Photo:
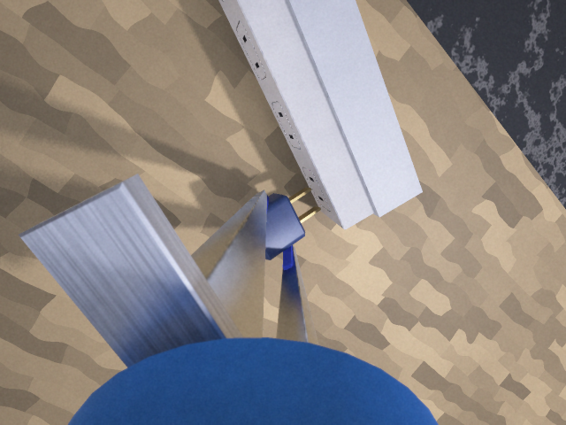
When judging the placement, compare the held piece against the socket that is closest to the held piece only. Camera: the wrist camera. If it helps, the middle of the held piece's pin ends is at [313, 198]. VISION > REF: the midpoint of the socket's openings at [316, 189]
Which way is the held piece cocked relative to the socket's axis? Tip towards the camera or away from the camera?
Away
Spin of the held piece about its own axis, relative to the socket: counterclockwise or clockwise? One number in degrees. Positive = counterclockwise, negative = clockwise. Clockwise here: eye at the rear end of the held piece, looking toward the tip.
+2
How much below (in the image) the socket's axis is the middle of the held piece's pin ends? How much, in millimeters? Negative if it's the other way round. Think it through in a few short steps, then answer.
Tip at [313, 198], socket at [316, 189]
Gap along the axis ≈ 3.5 mm
Pushed straight in, it lands at [319, 195]
Its miss has a component of 6.8 px down in the image
Scale that way ≈ 1.77 px/mm
Offset = 6.8 / 1.77 = 3.8 mm
=> +3.8
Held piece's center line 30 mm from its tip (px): [270, 226]
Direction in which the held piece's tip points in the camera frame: [0.79, -0.52, 0.32]
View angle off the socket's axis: 79°
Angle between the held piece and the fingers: 63°
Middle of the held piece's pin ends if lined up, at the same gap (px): [310, 192]
